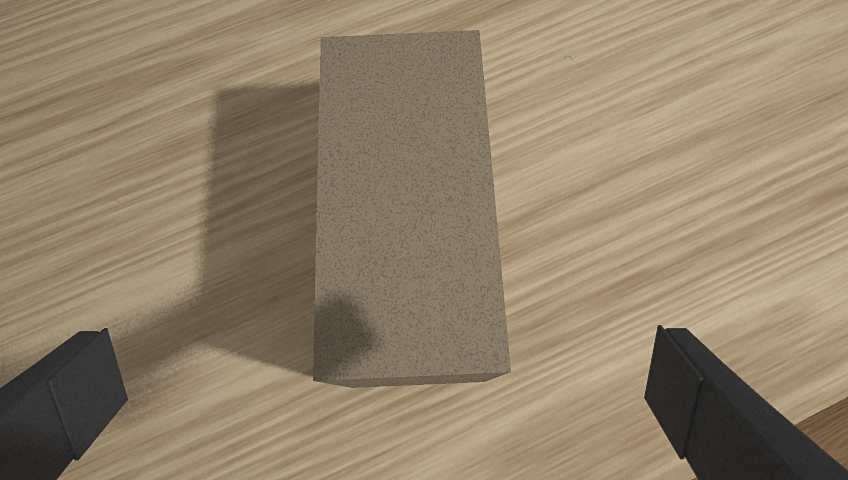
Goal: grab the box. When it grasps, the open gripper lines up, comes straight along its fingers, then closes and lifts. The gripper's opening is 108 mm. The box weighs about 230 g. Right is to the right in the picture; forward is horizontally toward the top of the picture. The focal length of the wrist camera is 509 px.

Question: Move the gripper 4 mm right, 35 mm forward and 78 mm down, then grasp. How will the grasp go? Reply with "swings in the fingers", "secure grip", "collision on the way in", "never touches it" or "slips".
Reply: secure grip

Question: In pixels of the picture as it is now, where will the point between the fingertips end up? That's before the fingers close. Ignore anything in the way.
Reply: (414, 280)

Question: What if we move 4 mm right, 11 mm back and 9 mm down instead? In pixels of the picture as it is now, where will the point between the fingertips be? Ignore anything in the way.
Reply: (405, 421)

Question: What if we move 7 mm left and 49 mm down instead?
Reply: (372, 375)

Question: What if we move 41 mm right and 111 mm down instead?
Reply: (507, 383)
